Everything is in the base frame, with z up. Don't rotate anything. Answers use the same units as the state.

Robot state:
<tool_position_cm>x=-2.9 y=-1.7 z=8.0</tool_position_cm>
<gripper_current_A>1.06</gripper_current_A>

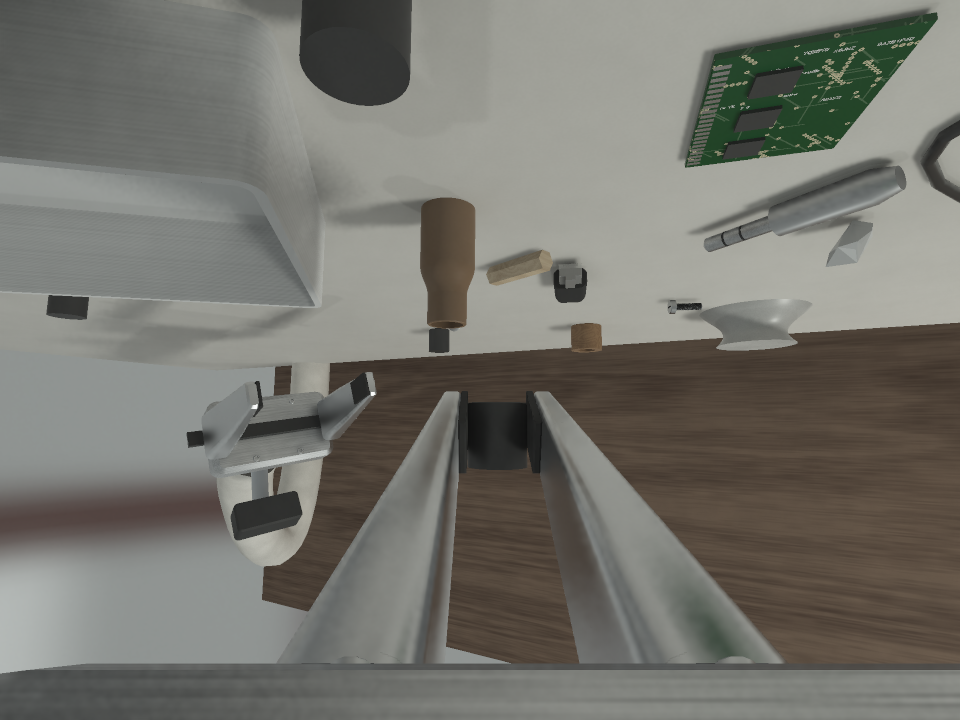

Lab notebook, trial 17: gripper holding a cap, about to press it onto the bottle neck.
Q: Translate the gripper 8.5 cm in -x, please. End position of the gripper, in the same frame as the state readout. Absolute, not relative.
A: x=-11.4 y=-1.7 z=8.0
